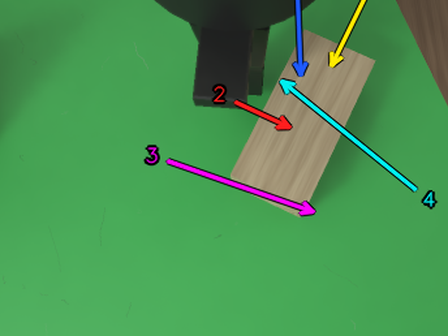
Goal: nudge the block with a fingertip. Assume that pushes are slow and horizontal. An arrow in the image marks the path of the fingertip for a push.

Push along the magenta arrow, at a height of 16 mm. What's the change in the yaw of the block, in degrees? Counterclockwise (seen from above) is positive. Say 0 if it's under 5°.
46
